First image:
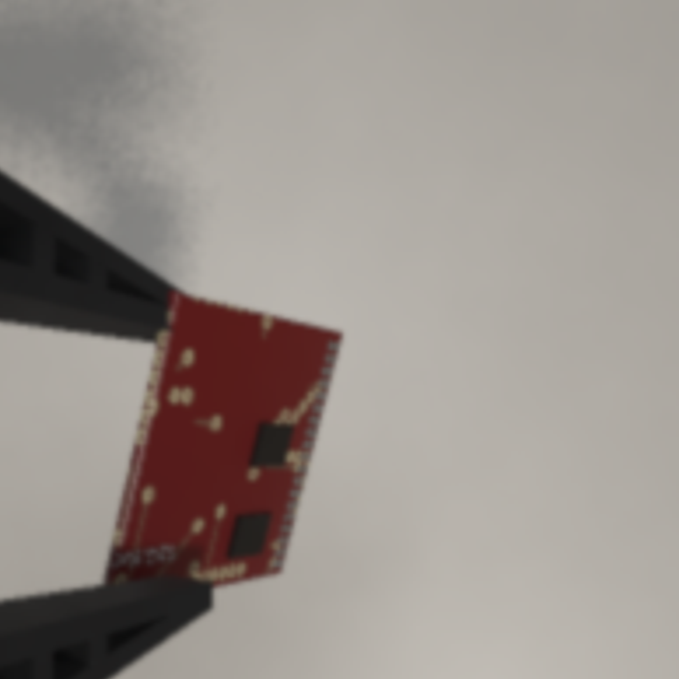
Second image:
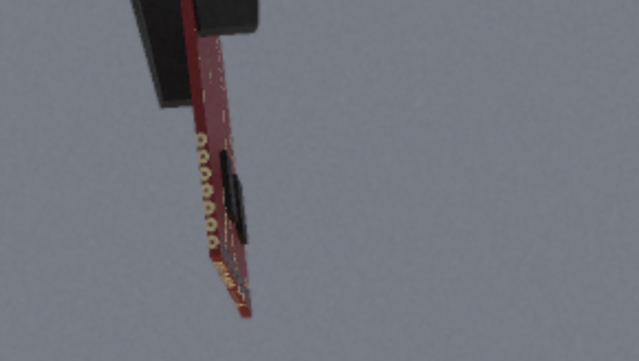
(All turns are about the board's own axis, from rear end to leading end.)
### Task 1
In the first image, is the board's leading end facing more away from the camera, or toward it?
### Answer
away
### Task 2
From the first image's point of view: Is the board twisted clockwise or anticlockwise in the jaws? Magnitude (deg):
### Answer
clockwise, 16.0 degrees
